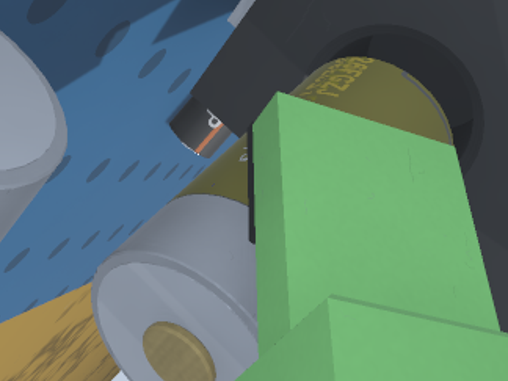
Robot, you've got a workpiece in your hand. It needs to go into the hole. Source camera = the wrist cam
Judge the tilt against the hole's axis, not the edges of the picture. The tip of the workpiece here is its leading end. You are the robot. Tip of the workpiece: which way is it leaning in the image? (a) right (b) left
a

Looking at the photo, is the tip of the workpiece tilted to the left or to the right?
To the right.

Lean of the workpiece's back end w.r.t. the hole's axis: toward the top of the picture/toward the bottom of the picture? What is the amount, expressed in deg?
Down, 11 degrees

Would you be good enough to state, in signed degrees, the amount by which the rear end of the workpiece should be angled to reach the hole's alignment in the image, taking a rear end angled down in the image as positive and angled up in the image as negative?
-11°

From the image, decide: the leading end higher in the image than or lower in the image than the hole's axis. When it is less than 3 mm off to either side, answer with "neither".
neither
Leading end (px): (371, 133)
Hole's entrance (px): (386, 116)
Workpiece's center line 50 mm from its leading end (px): (182, 354)
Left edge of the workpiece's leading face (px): (297, 116)
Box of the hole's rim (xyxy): [309, 36, 470, 192]
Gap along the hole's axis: 9 mm
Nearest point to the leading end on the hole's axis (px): (372, 133)
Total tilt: 13 degrees
